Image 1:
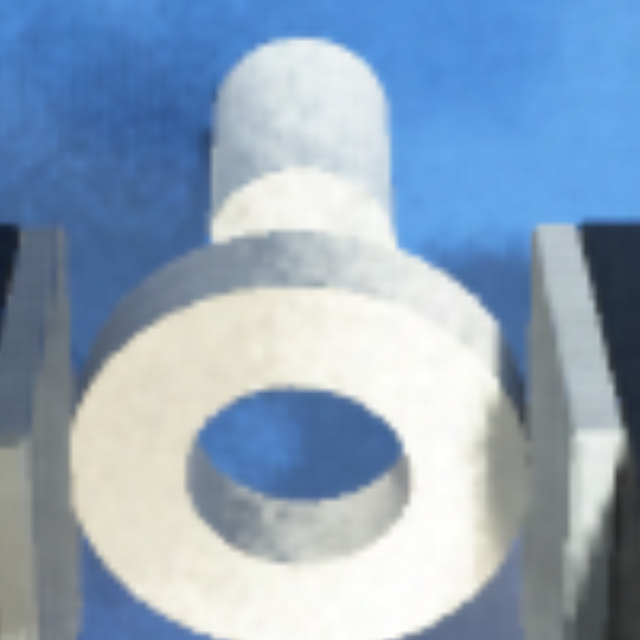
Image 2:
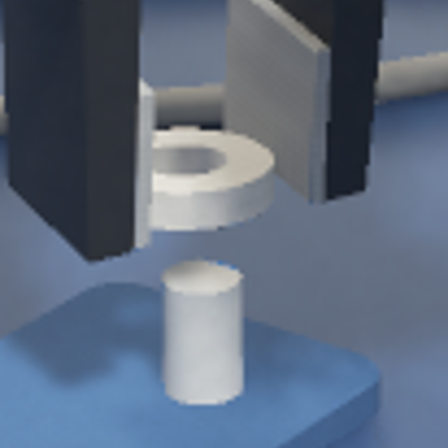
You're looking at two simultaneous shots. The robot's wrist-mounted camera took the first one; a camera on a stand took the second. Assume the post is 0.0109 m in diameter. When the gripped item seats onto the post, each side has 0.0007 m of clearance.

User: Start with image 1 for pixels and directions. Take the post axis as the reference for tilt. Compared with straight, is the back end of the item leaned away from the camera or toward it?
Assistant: Away from the camera

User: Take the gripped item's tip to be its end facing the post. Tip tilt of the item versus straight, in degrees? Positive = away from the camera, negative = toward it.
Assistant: -3°

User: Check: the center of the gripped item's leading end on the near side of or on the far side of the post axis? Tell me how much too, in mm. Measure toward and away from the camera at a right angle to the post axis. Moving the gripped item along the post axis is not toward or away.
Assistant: Far side, 4.7 mm

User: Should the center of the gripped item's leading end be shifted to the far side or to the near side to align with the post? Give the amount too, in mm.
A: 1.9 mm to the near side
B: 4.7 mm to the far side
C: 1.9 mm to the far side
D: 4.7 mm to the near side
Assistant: D
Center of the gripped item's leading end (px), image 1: [302, 414]
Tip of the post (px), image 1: [301, 252]
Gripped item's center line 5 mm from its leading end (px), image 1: [298, 470]
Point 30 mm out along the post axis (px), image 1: [303, 566]
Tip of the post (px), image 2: [201, 276]
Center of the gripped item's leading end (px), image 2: [183, 198]
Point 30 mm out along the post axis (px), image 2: [196, 75]
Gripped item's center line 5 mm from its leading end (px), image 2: [182, 164]
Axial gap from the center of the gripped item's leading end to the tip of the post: 9.9 mm
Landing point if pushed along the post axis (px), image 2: [184, 264]
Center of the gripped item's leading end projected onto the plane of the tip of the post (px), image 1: [302, 320]
